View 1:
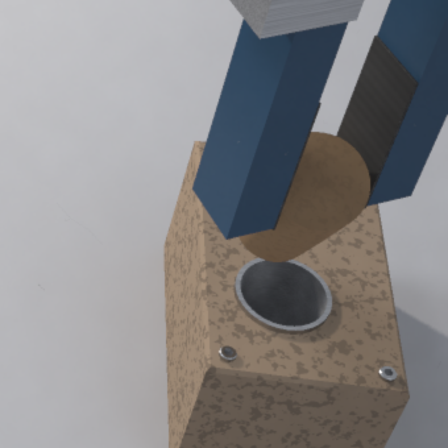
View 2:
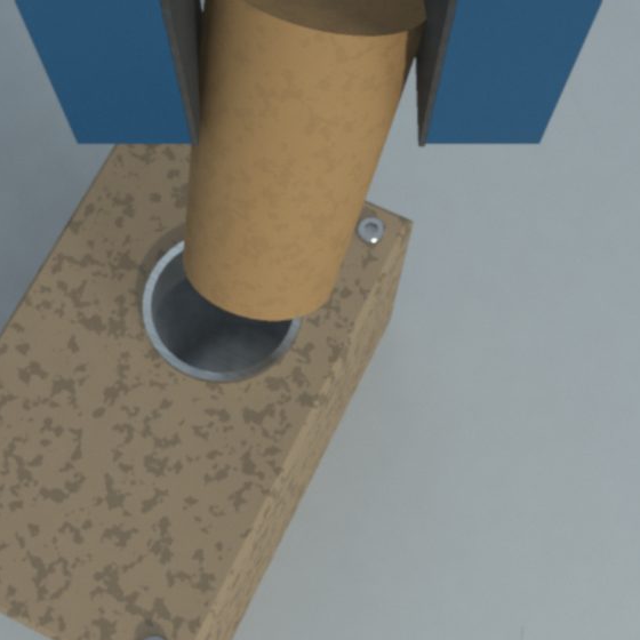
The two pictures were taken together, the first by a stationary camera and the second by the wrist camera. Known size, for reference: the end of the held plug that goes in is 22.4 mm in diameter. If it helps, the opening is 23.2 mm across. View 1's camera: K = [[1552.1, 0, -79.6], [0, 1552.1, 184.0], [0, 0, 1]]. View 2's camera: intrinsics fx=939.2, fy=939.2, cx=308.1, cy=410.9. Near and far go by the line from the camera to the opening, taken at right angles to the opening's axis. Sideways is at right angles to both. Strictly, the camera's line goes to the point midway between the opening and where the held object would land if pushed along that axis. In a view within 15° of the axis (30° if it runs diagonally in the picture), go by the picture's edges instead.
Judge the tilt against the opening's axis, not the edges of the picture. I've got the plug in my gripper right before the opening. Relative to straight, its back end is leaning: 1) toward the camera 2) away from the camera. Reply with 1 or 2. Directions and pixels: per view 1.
1

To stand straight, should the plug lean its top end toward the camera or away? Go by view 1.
away

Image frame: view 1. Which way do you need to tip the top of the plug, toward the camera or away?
away

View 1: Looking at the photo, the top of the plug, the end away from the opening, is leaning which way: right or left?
right

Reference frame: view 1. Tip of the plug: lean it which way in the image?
Right

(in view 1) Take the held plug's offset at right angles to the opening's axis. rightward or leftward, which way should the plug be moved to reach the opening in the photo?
rightward

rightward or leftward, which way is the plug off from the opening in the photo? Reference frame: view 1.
leftward

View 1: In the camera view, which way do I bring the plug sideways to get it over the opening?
To the right
